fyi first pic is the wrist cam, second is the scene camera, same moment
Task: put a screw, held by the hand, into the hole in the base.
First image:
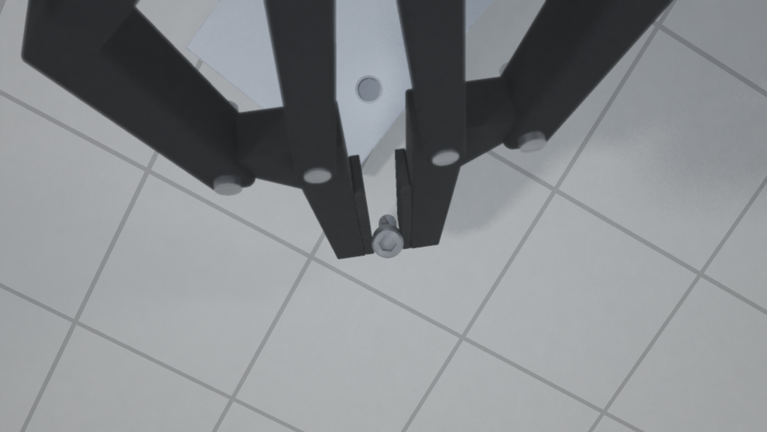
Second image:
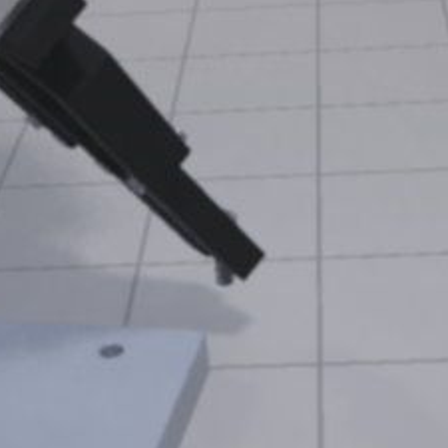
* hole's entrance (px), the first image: (369, 89)
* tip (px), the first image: (387, 222)
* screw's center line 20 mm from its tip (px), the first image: (387, 243)
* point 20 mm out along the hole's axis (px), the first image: (367, 88)
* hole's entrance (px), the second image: (111, 349)
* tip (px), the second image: (225, 282)
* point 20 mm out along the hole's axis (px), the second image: (100, 284)
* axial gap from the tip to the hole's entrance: 6 mm
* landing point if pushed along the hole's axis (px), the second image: (226, 299)
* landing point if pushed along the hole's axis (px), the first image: (387, 218)
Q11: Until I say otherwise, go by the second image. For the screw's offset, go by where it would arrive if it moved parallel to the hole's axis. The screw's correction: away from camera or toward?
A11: Toward the camera.
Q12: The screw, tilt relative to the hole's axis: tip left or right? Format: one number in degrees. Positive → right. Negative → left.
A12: -2
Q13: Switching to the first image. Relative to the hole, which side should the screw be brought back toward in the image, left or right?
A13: Left
